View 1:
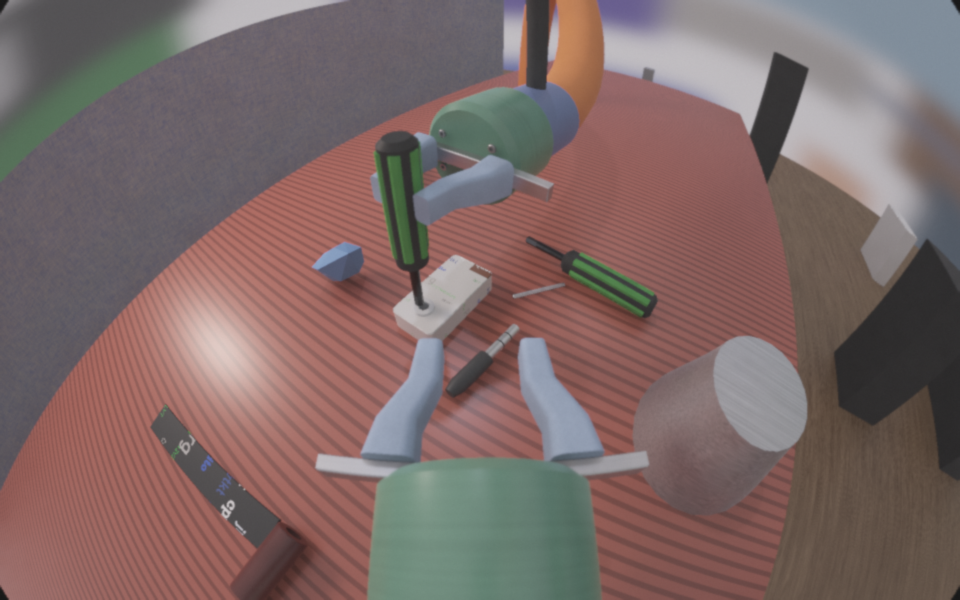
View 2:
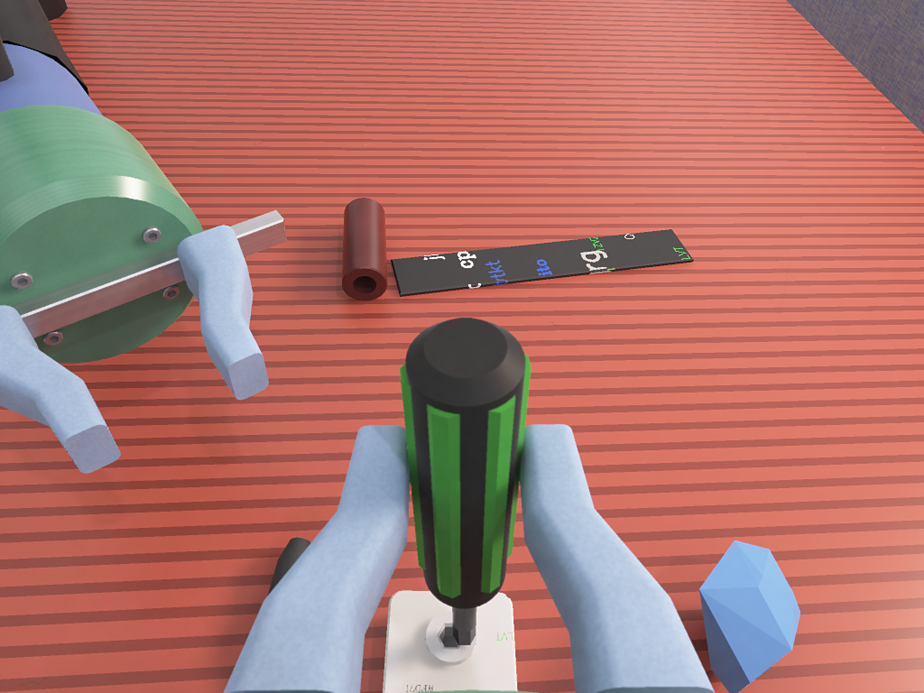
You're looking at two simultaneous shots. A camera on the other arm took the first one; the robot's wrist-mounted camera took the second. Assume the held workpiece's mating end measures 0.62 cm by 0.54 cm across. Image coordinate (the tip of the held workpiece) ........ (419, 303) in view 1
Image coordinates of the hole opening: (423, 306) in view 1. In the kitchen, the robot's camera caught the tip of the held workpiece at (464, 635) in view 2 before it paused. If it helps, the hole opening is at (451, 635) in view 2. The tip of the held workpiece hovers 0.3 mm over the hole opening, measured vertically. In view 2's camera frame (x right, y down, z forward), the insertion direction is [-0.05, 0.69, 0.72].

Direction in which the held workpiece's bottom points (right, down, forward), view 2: [0.00, 0.69, 0.72]
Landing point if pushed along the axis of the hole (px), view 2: (464, 635)
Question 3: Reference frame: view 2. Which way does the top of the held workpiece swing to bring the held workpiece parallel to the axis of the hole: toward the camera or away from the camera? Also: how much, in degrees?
0 degrees
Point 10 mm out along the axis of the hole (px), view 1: (421, 295)
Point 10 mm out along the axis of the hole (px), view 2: (452, 620)
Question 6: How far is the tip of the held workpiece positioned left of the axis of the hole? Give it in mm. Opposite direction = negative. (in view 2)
-4
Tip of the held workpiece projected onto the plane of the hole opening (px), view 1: (419, 303)
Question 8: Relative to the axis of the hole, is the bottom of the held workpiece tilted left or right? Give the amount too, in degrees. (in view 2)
Right, 3 degrees
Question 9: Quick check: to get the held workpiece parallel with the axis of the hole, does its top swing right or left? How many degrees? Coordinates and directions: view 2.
Right, 3 degrees
